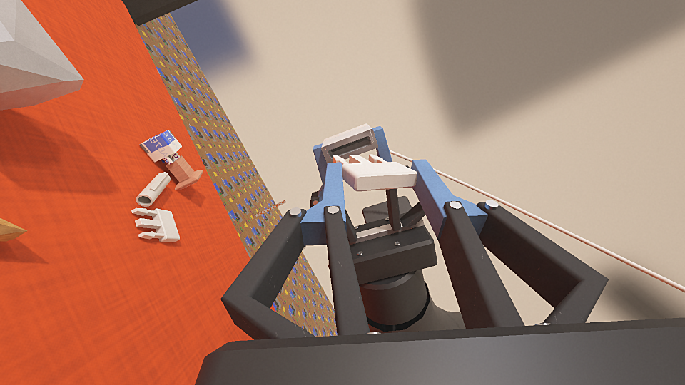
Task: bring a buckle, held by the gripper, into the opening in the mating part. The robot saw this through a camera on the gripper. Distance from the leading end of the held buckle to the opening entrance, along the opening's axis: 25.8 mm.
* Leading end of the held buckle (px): (353, 159)
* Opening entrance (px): (349, 147)
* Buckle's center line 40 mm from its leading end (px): (382, 178)
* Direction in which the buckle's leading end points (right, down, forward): [-0.35, -0.36, 0.86]
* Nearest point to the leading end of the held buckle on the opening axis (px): (351, 155)
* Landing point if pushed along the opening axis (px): (351, 151)
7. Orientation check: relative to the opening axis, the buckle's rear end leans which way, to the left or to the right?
Right
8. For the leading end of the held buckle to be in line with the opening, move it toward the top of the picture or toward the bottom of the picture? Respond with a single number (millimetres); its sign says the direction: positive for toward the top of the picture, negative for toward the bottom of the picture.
2.8
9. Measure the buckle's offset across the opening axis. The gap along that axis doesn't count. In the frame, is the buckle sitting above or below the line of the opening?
Below
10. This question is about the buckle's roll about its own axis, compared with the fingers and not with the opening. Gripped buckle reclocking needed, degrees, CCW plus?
+5.2°
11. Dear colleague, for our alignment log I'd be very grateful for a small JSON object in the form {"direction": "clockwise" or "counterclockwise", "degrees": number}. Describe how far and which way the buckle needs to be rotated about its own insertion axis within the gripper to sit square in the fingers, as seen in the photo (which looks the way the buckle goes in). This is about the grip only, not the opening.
{"direction": "counterclockwise", "degrees": 5.2}
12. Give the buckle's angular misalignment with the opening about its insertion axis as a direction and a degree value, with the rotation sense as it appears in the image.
clockwise 23.3 deg
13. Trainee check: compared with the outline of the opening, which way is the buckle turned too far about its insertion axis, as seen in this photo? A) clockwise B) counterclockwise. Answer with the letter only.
A
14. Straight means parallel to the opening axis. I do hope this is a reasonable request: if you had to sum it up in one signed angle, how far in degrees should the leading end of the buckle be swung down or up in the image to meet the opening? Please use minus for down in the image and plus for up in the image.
-1.6°
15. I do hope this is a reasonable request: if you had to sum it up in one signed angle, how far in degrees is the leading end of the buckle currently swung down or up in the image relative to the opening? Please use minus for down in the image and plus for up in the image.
+1.6°
